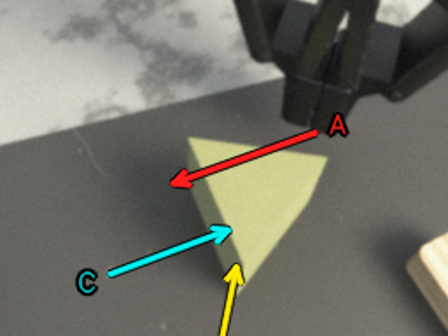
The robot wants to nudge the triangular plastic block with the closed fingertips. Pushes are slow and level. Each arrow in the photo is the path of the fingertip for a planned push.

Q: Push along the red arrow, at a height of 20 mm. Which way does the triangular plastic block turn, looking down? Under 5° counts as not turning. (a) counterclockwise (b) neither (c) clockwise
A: a
